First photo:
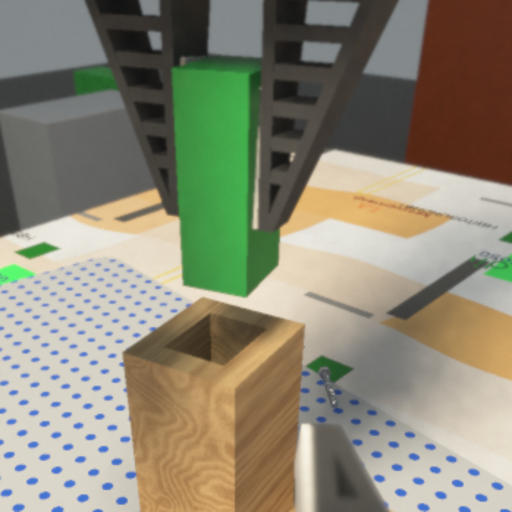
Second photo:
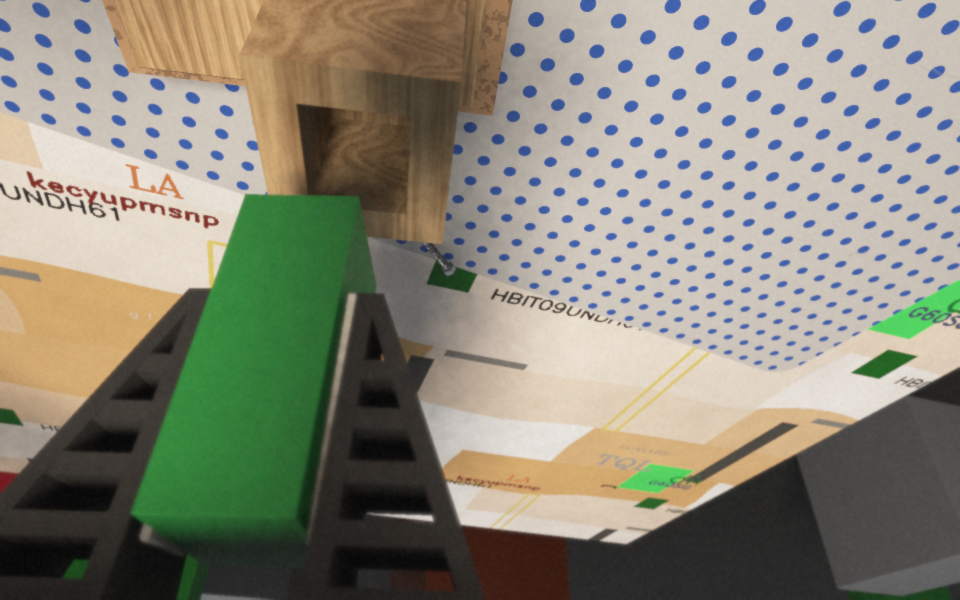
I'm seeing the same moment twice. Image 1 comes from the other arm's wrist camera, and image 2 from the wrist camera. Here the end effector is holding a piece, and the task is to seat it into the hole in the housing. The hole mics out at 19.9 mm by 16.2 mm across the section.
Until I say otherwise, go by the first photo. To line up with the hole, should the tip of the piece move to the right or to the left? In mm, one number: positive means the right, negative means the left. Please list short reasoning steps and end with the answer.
Leading end at (232, 275), hole at (216, 337)
Gap along the axis ≈ 15.7 mm
Pushed straight in, it lands at (232, 338)
Its miss has a component of 15.6 px to the right
Scale that way ≈ 4.3 px/mm
Offset = 15.6 / 4.3 = 3.6 mm
=> -3.6

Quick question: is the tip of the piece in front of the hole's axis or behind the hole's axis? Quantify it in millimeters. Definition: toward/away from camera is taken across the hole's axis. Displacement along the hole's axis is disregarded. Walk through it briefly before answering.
The first photo: leading end at (232, 275), hole at (216, 337)
The second photo: leading end at (316, 242), hole at (356, 164)
Let g be the gap along the axis, d the offset away from the first photo's camera, and s the offset to the right in the first photo
s ≈ 3.6 mm
In the first photo it looks 13.4 mm out along the axis: 0.88 g + 0.48 d - 0.01 s = 13.4
In the second photo it looks -3.1 mm across the axis (right is positive): 0.68 d - 0.74 s = -3.1
Solving: g = 15.6 mm, d = -0.6 mm
=> in front, 0.6 mm

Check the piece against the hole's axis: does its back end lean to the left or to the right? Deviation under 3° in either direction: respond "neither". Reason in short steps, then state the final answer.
Leading end at (232, 275)
30 mm back along its center line: (231, 128)
If it were straight, that would be at (231, 128)
The difference has a component of 0.2 px to the right
At about 5.22 px/mm, that's 0.2 / 5.22 = 0.0 mm
Its back end leans asin(0.0 / 30) = 0° that way
=> neither

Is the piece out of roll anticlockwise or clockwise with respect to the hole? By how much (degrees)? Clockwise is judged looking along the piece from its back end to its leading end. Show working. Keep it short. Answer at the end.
Across its leading end, its midline runs from (201, 269) to (263, 281)
Matched to the hole, that would run from (203, 268) to (261, 282)
So it's rolled about 7° anticlockwise
=> anticlockwise, 7°

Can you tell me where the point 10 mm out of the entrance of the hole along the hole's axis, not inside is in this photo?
(215, 298)

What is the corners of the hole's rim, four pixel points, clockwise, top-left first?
(163, 347), (210, 312), (267, 328), (223, 366)

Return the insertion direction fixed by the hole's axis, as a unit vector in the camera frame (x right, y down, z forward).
[0.00, 0.81, 0.59]

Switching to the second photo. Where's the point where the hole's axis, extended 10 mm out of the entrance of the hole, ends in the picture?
(346, 209)

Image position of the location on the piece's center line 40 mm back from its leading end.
(246, 533)

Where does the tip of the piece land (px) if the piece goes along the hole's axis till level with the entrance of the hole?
(334, 168)

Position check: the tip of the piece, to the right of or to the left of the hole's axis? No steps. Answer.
left
